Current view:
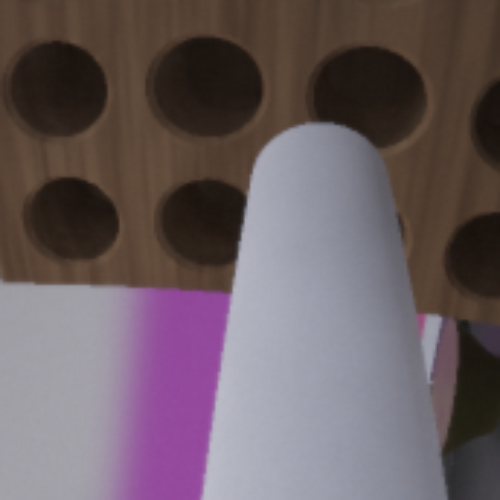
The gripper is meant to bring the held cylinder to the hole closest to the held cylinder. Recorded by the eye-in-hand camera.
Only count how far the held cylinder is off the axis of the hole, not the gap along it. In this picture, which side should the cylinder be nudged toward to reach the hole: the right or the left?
It should be nudged toward the right.

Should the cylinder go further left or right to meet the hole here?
right

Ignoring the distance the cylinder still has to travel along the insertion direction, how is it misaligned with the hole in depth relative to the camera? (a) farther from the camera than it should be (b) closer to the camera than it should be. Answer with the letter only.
a

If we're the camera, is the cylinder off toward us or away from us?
away from us

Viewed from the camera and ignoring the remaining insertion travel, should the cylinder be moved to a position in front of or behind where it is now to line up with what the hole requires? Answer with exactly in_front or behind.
in_front

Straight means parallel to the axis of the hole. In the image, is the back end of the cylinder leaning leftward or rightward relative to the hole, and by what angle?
Rightward, 5°

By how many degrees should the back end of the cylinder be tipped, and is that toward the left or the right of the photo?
5°, toward the left.
